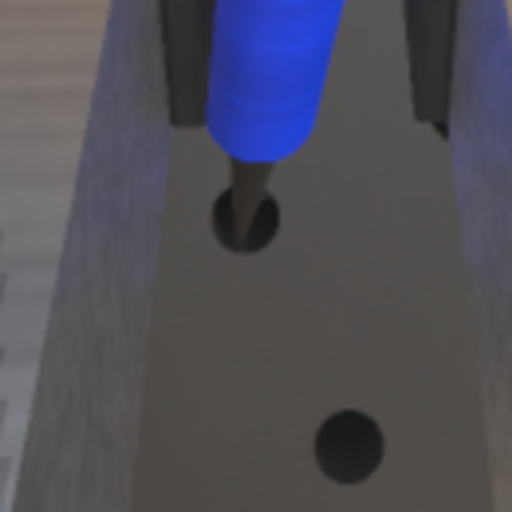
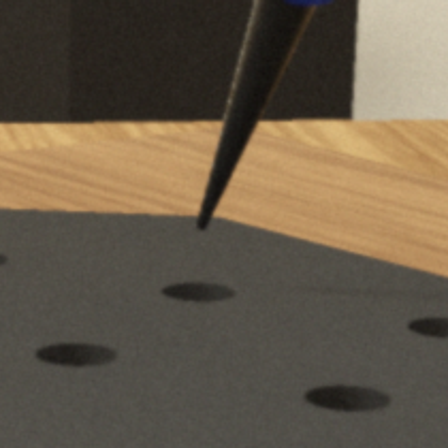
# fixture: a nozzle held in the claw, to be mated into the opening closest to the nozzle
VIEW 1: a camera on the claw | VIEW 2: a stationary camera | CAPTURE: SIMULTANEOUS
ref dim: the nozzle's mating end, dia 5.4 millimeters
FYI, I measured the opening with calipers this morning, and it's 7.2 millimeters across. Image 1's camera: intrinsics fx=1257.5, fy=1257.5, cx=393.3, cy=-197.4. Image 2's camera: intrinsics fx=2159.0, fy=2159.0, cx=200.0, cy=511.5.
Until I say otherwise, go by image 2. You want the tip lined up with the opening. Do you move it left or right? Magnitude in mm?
0.0 mm
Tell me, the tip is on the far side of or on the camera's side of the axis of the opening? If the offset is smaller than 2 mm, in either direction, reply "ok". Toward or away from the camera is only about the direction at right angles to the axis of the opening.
ok
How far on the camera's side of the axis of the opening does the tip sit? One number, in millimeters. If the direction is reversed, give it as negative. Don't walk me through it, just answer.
-0.1
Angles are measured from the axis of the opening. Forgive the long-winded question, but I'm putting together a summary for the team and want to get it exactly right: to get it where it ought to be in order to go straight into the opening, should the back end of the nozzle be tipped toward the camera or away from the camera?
Away
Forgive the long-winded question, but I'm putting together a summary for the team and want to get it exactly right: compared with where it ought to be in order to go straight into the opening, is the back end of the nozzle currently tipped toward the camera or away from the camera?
Toward
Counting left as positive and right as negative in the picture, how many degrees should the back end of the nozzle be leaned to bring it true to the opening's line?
15°
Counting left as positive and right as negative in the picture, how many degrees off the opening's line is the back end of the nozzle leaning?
-15°
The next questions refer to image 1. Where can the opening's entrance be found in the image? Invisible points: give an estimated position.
(245, 218)
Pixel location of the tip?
(240, 232)
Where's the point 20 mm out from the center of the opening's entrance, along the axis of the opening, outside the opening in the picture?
(233, 265)
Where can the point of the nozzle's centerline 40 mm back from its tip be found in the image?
(269, 48)
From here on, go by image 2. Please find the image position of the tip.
(201, 226)
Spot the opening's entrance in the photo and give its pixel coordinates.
(198, 292)
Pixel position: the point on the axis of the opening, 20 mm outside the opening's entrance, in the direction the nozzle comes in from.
(205, 82)
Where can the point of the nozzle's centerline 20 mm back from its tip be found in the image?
(263, 59)
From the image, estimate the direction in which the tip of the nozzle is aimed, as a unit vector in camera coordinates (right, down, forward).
[-0.28, 0.65, 0.71]
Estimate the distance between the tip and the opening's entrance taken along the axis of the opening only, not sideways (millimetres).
6.4 mm
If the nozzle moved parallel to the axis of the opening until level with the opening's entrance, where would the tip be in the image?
(199, 291)
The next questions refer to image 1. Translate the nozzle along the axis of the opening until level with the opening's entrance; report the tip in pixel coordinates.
(244, 219)
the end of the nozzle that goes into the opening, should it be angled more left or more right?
right
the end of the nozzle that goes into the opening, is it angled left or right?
left
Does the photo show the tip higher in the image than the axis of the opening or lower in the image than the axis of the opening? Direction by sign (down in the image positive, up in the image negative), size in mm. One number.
0.1
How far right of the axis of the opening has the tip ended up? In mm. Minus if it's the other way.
-0.1
